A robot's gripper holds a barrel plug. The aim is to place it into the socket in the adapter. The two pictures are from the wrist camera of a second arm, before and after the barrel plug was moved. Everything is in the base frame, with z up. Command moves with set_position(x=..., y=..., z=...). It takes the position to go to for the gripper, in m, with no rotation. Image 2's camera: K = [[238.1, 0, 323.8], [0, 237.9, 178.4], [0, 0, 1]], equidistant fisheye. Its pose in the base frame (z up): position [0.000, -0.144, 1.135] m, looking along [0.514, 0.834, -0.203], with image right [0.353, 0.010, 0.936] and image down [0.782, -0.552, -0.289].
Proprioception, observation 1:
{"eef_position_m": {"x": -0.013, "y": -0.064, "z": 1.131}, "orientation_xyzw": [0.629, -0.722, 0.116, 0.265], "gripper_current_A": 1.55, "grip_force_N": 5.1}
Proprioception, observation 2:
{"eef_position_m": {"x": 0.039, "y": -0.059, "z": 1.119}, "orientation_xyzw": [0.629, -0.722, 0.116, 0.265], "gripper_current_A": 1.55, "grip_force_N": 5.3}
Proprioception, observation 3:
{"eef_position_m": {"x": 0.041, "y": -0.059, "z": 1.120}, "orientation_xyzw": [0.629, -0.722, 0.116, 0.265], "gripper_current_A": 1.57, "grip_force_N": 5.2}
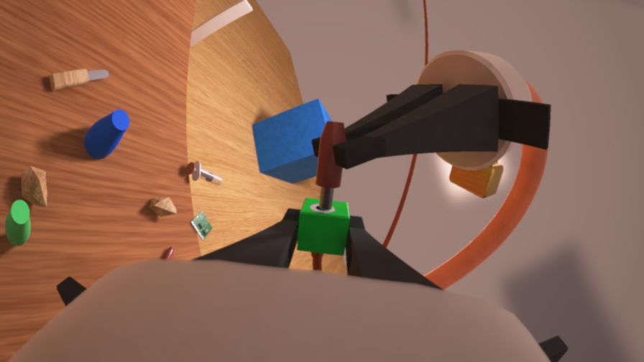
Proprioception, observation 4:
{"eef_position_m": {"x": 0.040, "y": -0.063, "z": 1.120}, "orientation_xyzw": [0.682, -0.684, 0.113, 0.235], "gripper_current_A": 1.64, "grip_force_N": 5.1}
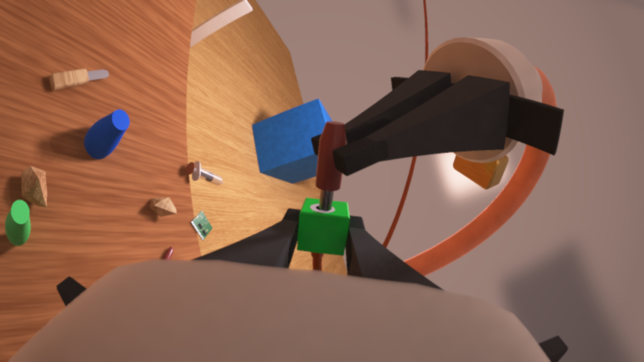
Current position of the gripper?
{"x": 0.040, "y": -0.063, "z": 1.120}
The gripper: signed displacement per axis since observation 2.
{"x": 0.001, "y": -0.004, "z": 0.001}
